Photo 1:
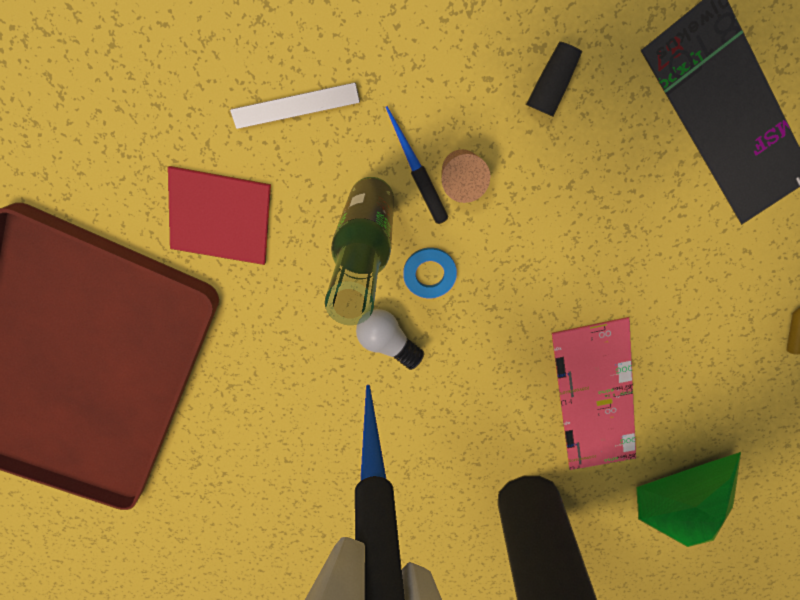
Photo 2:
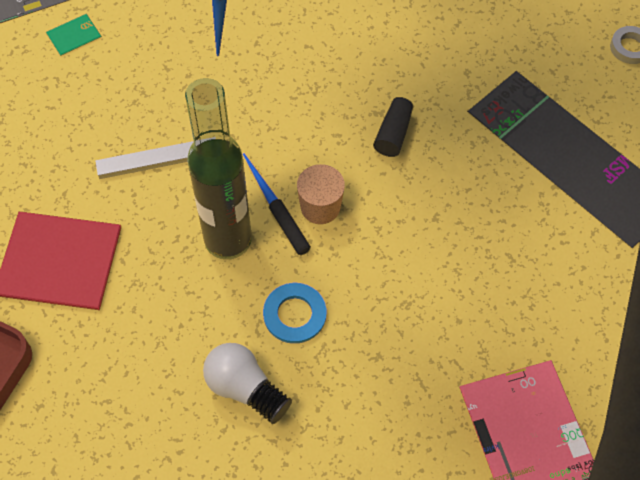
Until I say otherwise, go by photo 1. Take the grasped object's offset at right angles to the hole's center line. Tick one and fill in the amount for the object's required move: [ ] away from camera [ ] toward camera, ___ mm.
Toward camera, 6.3 mm
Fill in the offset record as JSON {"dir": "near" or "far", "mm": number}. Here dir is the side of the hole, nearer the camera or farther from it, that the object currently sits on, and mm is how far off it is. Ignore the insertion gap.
{"dir": "far", "mm": 6.3}
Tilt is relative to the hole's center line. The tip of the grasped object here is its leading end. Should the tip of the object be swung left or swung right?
It should be swung right.
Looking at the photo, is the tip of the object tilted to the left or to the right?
To the left.
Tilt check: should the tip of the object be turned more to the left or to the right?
right
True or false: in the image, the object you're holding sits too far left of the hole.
False
